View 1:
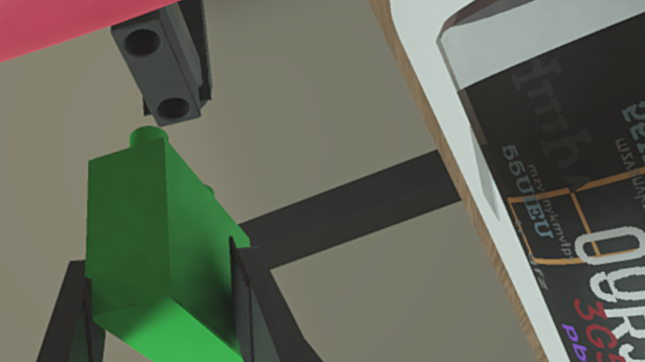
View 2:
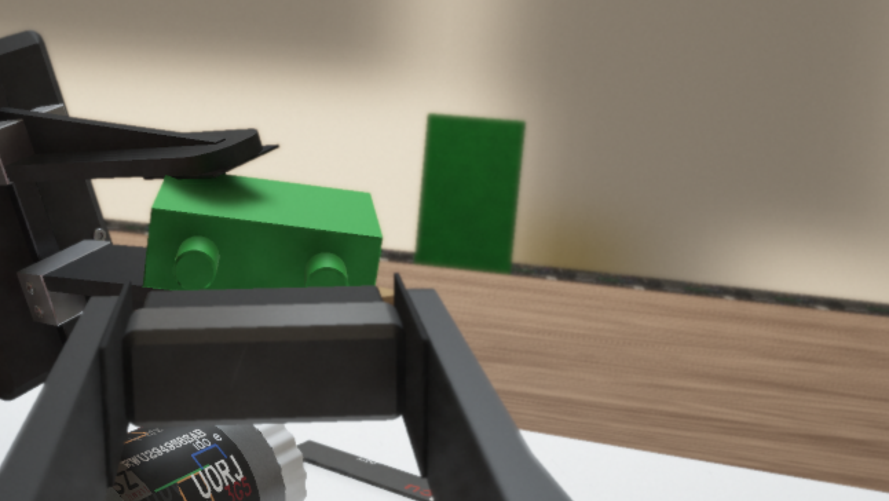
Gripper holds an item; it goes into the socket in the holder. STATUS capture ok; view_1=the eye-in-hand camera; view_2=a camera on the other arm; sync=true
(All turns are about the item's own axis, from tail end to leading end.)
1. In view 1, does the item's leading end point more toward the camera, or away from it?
Away
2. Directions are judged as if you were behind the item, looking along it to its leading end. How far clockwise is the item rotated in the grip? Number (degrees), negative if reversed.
-24
